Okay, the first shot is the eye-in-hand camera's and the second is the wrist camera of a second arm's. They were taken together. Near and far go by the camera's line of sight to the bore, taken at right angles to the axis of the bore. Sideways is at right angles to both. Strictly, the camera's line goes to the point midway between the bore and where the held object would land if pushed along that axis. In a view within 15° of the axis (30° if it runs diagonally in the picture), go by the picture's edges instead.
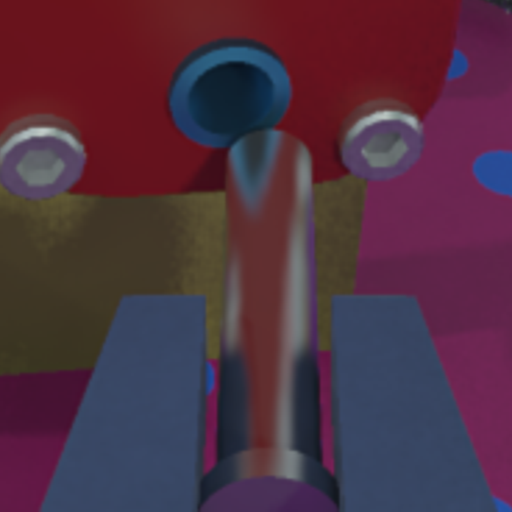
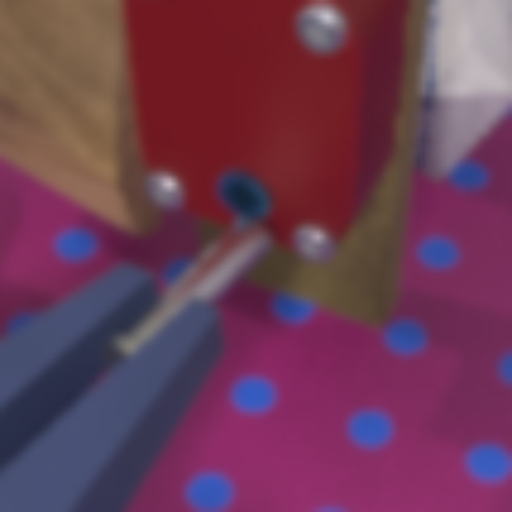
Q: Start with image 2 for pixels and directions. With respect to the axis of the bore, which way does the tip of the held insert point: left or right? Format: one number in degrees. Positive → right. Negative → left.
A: 10
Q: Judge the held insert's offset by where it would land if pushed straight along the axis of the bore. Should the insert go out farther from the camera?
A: No
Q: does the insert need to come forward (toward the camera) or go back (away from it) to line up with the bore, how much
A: forward, 3 mm
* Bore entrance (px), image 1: (231, 98)
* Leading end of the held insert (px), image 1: (268, 165)
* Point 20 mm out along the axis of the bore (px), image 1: (280, 287)
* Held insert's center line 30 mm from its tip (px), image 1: (268, 488)
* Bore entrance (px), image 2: (243, 197)
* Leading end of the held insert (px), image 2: (254, 233)
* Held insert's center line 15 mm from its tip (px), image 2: (197, 291)
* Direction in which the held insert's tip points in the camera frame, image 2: [0.56, -0.69, 0.46]
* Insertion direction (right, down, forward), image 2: [0.40, -0.78, 0.49]
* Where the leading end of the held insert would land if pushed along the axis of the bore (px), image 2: (260, 224)
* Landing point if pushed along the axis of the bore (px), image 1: (264, 147)
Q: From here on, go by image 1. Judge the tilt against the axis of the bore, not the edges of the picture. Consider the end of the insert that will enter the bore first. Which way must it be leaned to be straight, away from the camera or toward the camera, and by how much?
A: Toward the camera, 4°
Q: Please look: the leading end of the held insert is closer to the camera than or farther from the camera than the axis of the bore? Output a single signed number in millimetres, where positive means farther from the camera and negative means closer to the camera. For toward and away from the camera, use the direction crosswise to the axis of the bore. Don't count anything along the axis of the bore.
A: 5
